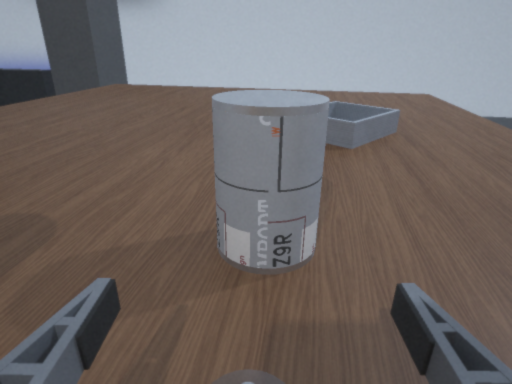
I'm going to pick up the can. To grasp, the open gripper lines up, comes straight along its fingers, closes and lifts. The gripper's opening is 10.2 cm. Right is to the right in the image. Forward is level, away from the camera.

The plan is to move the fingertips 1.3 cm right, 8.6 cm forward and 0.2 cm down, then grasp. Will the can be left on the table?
Yes

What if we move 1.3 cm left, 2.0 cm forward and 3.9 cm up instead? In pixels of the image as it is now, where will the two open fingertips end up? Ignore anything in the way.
(89, 176) and (357, 180)

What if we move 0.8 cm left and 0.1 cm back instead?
(97, 294) and (373, 299)

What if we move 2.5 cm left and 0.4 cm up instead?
(49, 284) and (327, 288)

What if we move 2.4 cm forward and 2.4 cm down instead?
(145, 299) and (364, 303)

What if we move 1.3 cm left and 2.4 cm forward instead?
(109, 255) and (342, 259)

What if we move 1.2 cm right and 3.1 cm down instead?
(159, 354) and (409, 358)
